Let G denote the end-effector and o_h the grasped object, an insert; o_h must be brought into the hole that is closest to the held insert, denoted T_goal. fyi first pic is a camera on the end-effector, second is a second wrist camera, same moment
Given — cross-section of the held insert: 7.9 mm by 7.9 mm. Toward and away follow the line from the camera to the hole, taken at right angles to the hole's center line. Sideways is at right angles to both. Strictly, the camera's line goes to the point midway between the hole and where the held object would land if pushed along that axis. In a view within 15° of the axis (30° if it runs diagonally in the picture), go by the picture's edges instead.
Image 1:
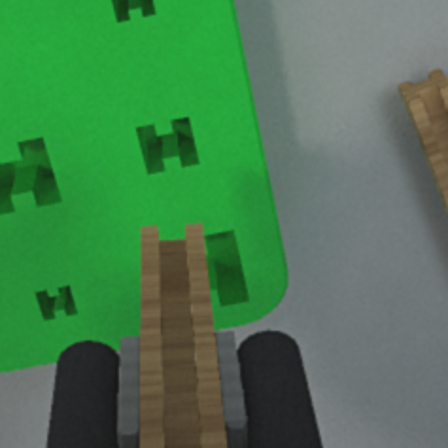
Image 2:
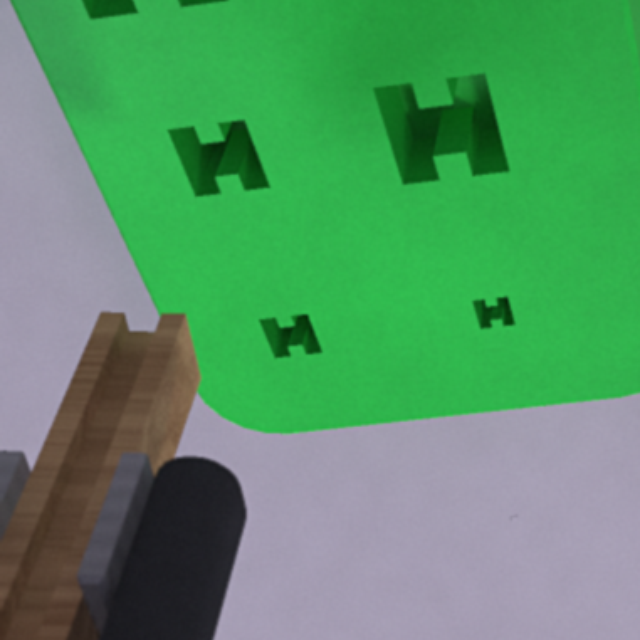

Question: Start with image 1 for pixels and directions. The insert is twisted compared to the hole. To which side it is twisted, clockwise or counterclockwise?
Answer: Clockwise
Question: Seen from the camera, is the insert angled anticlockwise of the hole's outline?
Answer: No
